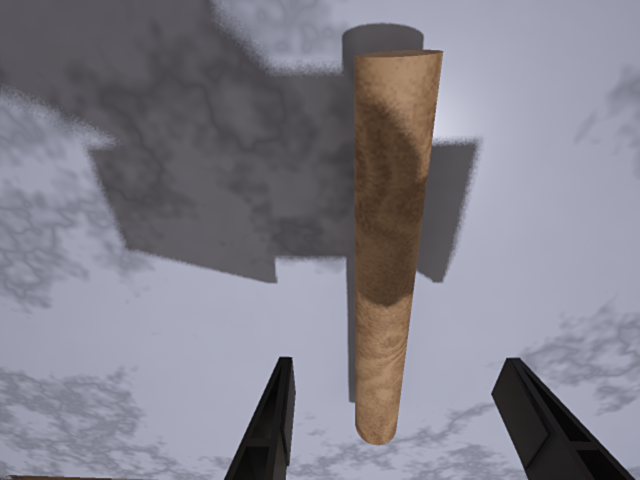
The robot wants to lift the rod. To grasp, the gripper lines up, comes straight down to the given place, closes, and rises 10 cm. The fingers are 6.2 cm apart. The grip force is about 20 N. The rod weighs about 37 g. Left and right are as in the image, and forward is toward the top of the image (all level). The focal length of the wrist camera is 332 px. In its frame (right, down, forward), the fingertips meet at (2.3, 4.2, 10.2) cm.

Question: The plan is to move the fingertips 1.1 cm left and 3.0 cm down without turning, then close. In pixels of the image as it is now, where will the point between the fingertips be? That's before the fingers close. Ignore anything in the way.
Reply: (352, 306)

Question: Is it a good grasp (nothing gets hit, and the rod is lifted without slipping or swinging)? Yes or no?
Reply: Yes
